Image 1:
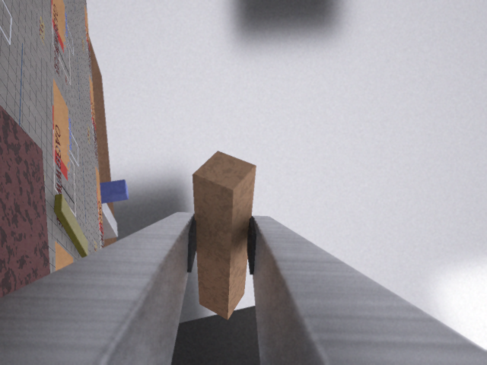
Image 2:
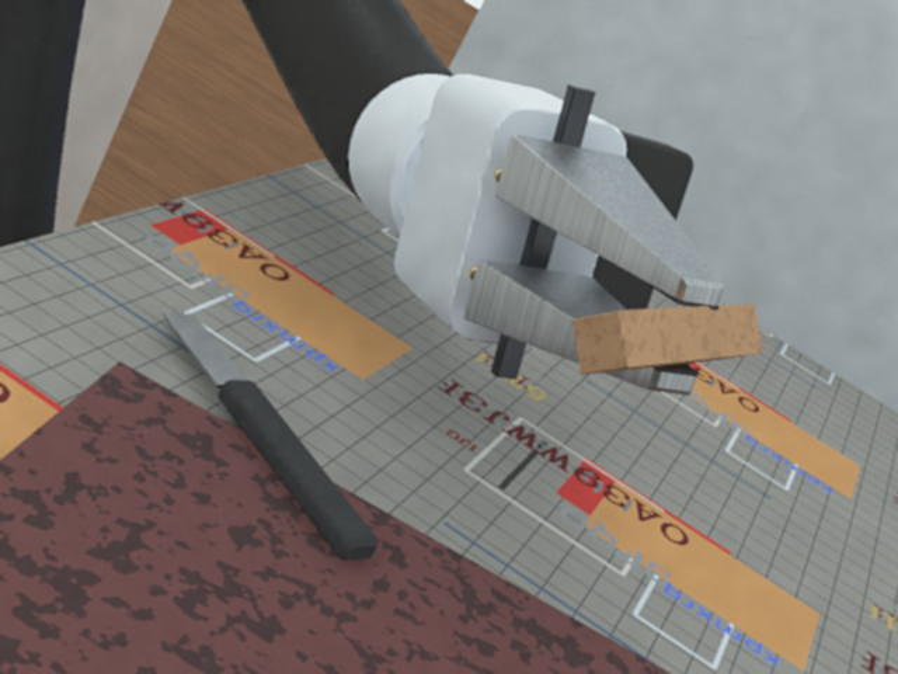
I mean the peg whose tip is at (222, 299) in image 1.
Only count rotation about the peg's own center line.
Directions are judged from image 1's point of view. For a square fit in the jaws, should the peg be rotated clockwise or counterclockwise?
Counterclockwise

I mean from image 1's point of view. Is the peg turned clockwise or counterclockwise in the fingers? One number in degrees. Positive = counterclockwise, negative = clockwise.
-29

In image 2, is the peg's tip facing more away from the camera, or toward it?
Toward

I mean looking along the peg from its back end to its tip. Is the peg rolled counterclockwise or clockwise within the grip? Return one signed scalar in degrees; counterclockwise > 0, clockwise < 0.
-29
